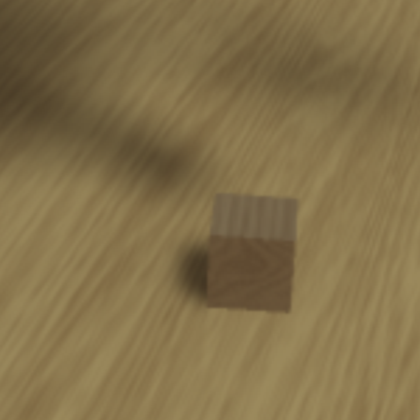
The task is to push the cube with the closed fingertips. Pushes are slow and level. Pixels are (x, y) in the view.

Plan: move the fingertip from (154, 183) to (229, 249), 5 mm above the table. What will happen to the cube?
It slides, and turns counterclockwise by about 15° (seen from above).
